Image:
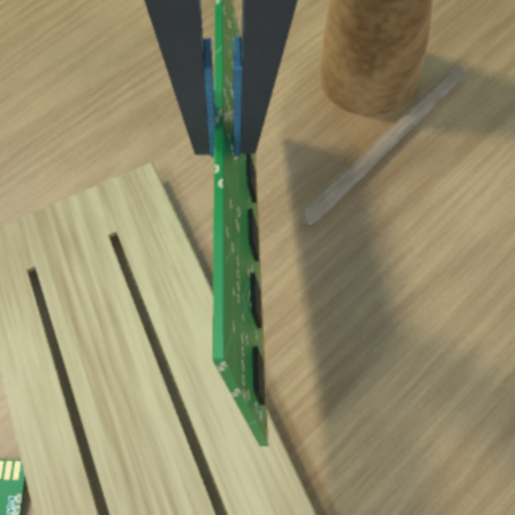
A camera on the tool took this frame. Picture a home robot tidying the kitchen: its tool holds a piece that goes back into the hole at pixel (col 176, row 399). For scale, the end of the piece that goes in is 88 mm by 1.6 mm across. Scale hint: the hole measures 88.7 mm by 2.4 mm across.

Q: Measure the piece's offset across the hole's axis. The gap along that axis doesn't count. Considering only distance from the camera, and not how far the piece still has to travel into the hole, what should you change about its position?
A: Move it closer to the camera
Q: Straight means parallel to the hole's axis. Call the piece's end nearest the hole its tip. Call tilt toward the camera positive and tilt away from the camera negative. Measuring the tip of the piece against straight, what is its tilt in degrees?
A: +7°
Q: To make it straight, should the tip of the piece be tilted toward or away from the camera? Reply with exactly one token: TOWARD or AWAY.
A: AWAY
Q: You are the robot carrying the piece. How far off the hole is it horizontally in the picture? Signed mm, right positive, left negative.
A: +26.3 mm
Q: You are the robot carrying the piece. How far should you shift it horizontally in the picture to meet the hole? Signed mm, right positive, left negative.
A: -26.3 mm
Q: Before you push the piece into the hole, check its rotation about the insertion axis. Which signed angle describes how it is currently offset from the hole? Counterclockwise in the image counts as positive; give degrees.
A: -23°
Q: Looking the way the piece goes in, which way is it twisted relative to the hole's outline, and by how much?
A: Clockwise, 23°
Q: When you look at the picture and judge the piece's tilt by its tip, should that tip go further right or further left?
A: The tip should go further left.
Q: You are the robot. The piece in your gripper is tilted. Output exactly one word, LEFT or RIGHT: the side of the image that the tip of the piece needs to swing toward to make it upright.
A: LEFT
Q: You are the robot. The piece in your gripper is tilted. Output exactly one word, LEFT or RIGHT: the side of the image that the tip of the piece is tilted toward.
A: RIGHT
